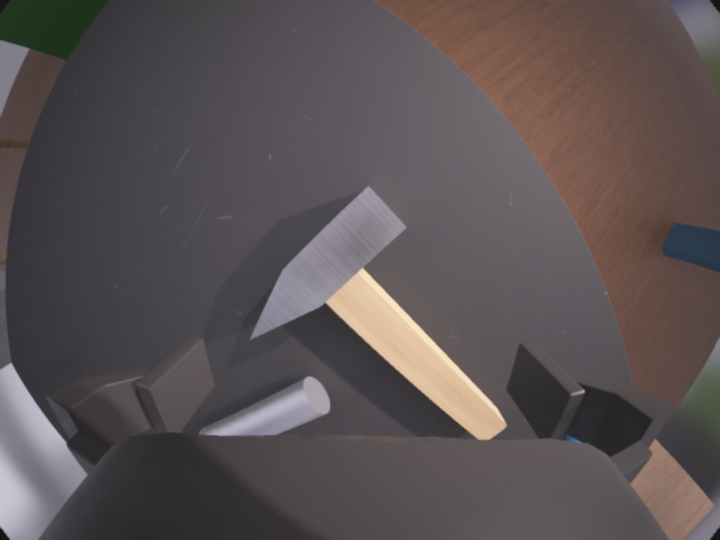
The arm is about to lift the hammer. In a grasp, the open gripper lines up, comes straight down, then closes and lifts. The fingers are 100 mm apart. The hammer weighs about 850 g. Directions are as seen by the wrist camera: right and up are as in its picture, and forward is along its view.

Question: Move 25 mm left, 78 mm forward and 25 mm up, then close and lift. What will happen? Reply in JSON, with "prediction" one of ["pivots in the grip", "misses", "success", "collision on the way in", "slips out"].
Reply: {"prediction": "misses"}

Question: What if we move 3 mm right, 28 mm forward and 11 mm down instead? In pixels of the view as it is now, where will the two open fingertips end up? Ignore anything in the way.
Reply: [250, 368] and [482, 370]

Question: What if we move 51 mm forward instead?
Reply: [260, 331] and [460, 334]
